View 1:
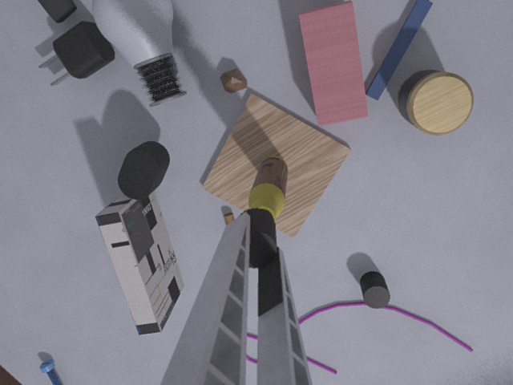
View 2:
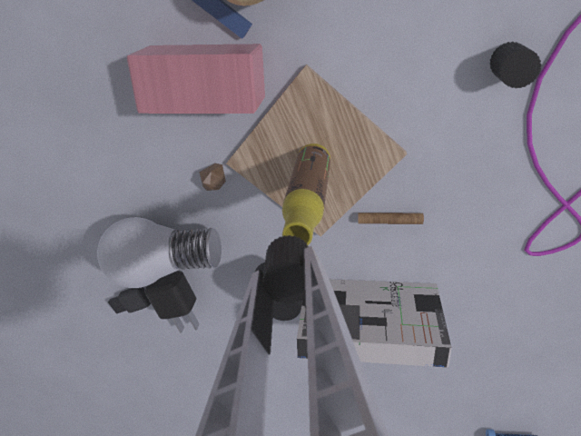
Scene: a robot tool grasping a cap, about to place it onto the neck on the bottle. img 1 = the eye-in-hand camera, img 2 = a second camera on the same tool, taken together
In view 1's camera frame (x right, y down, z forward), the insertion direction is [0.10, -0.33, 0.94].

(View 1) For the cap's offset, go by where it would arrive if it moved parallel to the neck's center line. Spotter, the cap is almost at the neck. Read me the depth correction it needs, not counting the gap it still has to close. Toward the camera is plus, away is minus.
-1.3 mm
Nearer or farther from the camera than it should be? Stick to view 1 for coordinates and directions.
nearer
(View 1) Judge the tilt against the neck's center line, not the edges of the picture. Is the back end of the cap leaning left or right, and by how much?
Right, 7°
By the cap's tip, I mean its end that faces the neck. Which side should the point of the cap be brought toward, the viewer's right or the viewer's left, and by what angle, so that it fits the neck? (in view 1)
The viewer's right, 7°
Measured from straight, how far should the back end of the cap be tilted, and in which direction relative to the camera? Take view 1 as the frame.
4°, toward the camera
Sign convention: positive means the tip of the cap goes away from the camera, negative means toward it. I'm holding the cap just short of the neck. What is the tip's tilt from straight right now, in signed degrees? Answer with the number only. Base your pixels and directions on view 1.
-4
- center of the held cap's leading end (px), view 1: (255, 225)
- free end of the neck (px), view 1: (262, 218)
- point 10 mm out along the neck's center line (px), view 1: (260, 226)
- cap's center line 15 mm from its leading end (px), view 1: (255, 242)
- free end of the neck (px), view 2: (297, 236)
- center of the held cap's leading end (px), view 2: (288, 255)
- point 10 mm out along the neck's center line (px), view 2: (294, 248)
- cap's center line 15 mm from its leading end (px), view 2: (288, 274)
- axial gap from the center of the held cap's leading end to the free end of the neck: 12.8 mm
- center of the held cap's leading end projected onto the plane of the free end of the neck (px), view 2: (292, 238)
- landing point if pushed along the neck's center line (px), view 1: (258, 215)
